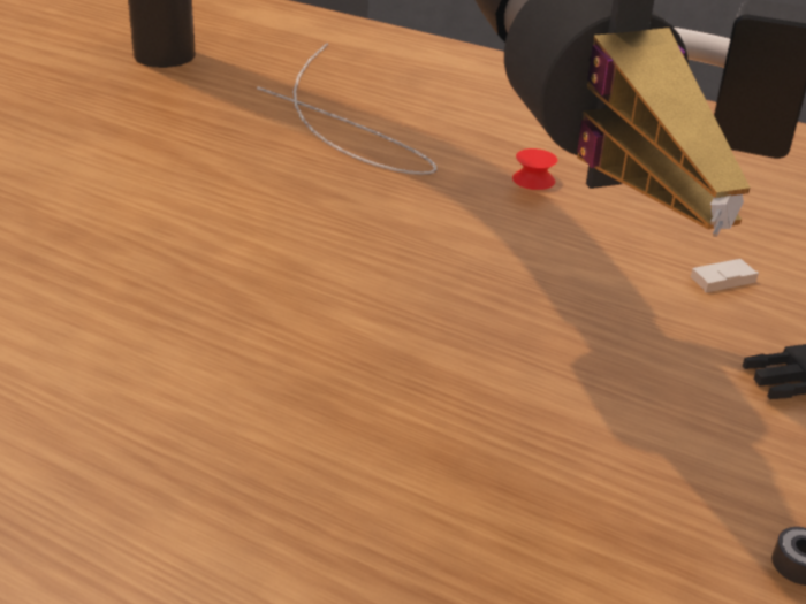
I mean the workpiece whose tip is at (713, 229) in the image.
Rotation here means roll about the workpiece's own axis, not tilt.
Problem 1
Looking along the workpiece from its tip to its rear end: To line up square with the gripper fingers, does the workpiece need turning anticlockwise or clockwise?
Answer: Clockwise

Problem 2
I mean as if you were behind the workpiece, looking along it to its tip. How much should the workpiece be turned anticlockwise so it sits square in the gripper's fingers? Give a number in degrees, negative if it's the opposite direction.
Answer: +20
